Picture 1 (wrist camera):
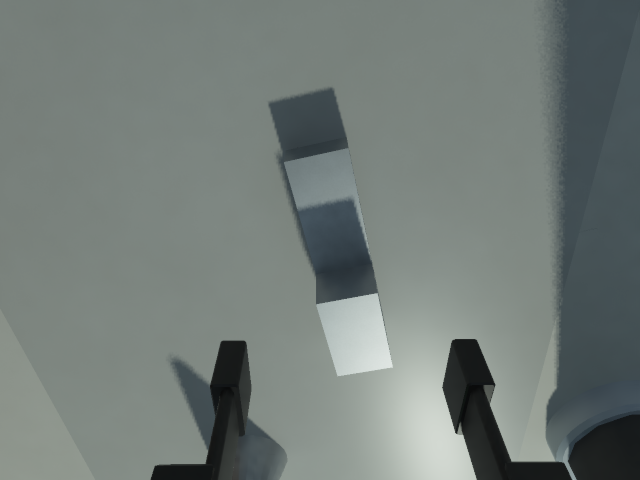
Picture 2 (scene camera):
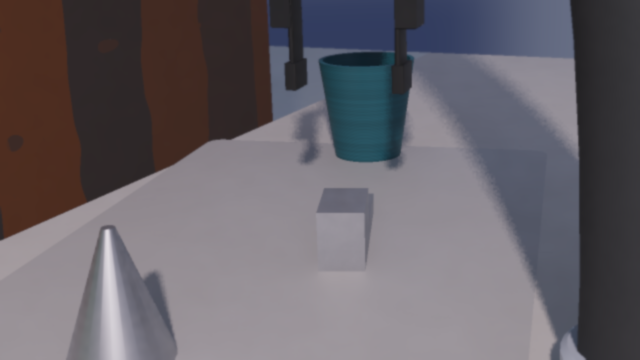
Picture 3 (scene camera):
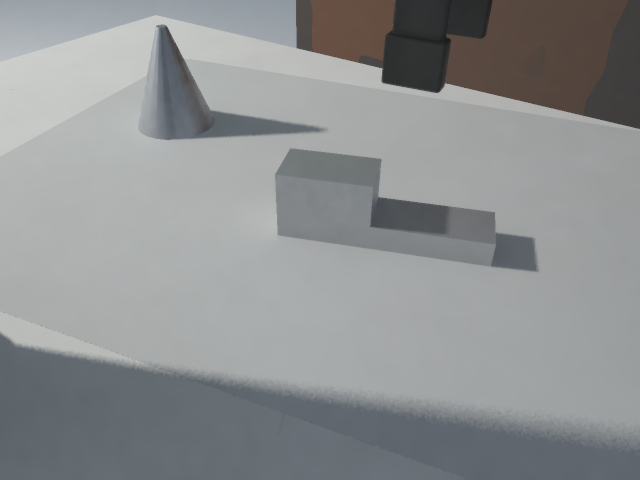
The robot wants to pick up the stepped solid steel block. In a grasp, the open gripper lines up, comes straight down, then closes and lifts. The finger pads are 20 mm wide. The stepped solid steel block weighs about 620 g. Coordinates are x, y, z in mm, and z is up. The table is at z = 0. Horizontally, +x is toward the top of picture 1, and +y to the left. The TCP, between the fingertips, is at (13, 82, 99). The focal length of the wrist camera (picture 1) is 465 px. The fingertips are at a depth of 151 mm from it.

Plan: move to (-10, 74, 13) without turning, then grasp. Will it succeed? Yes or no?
Yes

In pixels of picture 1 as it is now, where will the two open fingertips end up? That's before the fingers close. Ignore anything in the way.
(289, 269) and (415, 269)

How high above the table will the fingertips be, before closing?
13 mm
